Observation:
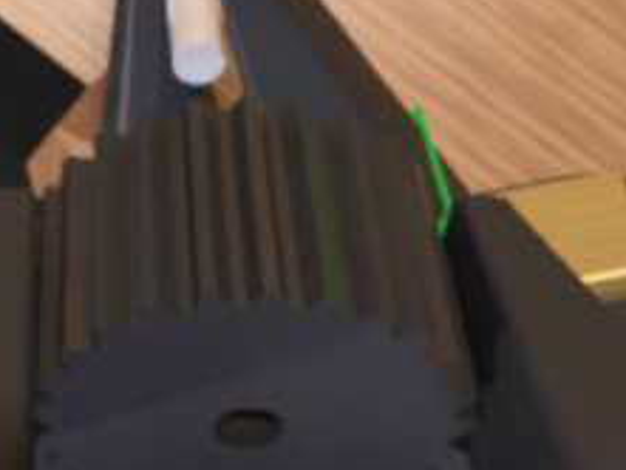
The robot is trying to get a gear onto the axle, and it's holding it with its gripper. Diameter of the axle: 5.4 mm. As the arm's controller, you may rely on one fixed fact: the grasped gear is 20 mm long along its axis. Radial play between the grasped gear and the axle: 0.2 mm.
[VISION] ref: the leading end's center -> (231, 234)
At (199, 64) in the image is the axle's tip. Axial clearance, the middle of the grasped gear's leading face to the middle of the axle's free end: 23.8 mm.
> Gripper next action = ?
Tilt the gear's rear end 3° toward the camera, pivoting on its leading end. Move the gear 0.9 mm left and 0.6 mm toward the camera. Then guide it straight on.
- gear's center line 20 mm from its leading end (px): (248, 426)
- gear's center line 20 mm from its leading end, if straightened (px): (255, 417)
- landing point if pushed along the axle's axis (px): (208, 67)
